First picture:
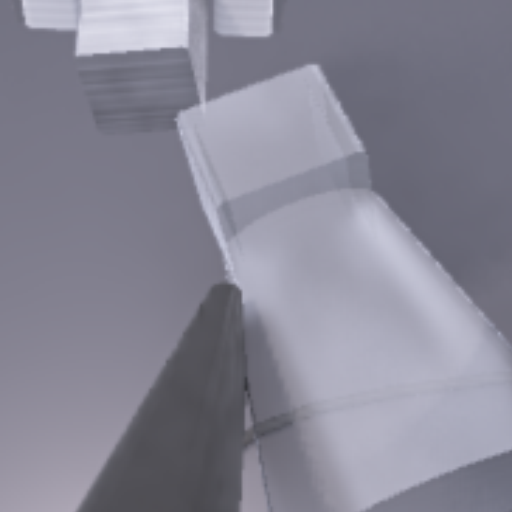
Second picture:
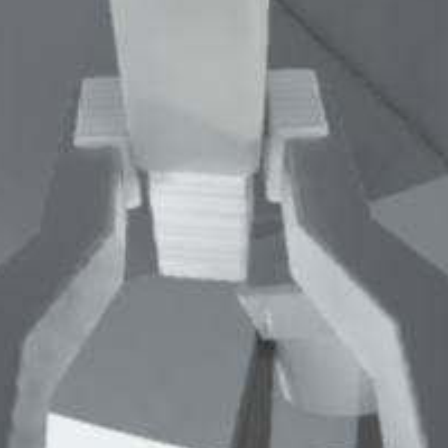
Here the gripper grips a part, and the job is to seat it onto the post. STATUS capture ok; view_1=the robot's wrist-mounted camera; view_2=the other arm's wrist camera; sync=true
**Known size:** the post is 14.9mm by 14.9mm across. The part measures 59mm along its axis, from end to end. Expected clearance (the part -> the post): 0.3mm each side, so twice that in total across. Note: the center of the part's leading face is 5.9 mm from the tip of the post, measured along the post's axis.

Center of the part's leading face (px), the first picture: (257, 138)
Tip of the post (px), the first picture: (142, 92)
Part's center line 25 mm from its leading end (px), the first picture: (326, 277)
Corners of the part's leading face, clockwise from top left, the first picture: (173, 112), (317, 59), (332, 161), (203, 209)
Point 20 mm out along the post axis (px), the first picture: (134, 210)
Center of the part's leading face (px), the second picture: (290, 249)
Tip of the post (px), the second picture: (207, 243)
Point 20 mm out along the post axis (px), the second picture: (210, 301)
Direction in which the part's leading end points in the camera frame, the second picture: [-0.35, -0.68, -0.64]
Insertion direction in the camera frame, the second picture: [-0.02, -0.69, -0.72]
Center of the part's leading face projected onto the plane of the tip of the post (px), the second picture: (292, 231)
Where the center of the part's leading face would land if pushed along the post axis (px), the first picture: (257, 105)
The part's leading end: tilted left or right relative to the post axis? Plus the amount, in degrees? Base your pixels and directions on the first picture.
Left, 19 degrees
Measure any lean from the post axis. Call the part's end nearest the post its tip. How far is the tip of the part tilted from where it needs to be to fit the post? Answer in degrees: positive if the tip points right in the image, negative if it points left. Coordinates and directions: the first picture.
-19°
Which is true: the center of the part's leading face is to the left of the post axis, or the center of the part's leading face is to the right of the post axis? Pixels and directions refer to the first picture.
Right
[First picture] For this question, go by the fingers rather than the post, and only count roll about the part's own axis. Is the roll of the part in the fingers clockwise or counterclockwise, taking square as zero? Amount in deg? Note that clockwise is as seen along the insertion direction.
Counterclockwise, 6 degrees
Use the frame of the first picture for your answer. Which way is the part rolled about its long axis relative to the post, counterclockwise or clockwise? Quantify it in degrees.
Counterclockwise, 2 degrees
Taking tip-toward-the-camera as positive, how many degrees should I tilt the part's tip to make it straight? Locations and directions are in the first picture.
4 degrees
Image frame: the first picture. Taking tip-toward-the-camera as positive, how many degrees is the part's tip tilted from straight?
-4 degrees
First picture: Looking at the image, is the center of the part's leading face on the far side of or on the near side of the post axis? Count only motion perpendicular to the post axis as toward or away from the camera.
Far side
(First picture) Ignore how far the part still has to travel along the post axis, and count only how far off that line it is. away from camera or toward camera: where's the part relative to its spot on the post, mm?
away from camera, 1.4 mm
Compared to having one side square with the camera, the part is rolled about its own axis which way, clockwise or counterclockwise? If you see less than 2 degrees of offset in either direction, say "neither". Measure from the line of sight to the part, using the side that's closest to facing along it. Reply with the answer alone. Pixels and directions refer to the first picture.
Clockwise
